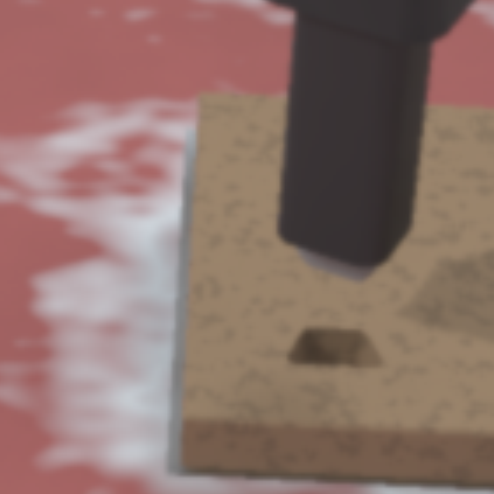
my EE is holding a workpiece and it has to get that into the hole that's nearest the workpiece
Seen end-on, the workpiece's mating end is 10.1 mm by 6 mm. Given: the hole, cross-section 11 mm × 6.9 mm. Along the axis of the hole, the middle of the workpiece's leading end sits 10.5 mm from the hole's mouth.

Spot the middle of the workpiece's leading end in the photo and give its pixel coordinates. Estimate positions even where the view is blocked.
x=341, y=264

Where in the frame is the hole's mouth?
x=334, y=347

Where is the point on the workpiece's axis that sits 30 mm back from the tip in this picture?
x=363, y=37

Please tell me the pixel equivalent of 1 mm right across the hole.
8.8

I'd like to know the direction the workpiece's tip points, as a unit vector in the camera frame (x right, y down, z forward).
[-0.07, 0.82, 0.57]

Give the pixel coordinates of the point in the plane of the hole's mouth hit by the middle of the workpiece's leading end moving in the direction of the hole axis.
x=334, y=337

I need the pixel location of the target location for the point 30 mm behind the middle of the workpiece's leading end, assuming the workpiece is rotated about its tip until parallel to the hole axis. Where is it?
x=363, y=37

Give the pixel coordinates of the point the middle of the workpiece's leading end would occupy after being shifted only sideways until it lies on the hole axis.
x=342, y=273

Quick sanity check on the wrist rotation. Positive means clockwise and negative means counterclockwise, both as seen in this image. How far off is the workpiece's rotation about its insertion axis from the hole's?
25°

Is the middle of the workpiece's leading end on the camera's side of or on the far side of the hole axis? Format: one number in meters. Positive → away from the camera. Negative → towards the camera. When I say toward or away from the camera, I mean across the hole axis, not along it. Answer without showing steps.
0.0017

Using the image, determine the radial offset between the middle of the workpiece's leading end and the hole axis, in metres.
0.0017 m
